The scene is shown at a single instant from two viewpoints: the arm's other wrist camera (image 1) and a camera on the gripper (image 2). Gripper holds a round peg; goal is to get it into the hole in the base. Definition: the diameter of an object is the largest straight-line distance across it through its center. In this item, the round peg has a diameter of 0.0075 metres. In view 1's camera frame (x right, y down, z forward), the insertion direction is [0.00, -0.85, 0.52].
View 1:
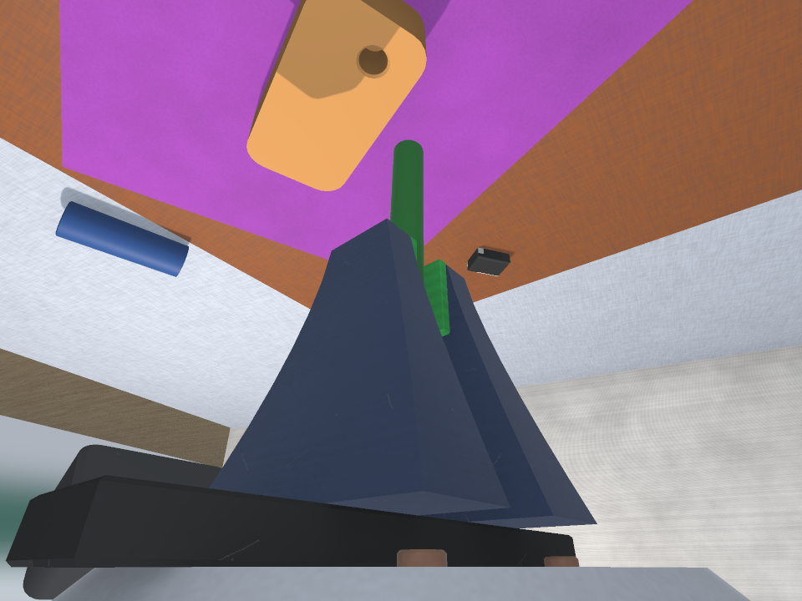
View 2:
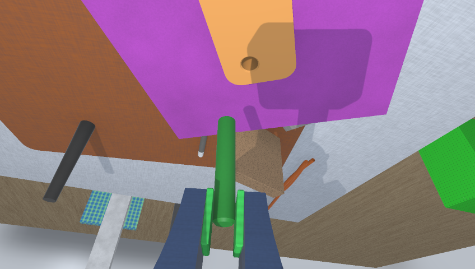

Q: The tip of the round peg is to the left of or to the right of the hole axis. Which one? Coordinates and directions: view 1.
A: Right
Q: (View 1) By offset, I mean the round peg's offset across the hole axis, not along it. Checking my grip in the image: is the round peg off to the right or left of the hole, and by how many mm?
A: Right, 9.8 mm
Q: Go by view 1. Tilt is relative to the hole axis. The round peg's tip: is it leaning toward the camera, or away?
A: away
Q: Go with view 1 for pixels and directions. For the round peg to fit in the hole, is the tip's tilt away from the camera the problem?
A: Yes
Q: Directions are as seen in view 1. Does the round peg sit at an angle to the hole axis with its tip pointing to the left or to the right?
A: Right
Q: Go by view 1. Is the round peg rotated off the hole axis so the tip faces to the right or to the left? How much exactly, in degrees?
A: Right, 1.5 deg
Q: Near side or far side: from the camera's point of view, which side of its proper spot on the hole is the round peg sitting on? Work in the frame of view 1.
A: Far side
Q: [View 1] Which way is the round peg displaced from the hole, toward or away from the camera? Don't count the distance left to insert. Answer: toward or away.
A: away
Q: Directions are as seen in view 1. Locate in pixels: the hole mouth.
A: (373, 62)
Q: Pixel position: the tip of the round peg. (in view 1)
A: (408, 150)
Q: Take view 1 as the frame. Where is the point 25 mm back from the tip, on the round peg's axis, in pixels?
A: (406, 224)
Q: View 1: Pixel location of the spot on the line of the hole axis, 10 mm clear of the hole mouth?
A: (372, 83)
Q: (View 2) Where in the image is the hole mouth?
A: (249, 64)
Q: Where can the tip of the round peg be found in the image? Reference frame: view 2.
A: (226, 120)
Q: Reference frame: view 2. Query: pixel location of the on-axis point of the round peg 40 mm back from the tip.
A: (224, 212)
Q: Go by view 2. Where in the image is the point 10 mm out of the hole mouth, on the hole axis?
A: (249, 78)
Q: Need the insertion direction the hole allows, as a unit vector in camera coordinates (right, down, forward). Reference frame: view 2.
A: [0.03, -0.79, 0.61]
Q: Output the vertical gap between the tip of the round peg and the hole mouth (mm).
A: 32.2 mm
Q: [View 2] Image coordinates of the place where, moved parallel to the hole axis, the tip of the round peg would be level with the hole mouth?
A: (230, 71)
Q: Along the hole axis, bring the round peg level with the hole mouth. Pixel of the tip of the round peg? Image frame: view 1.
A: (407, 74)
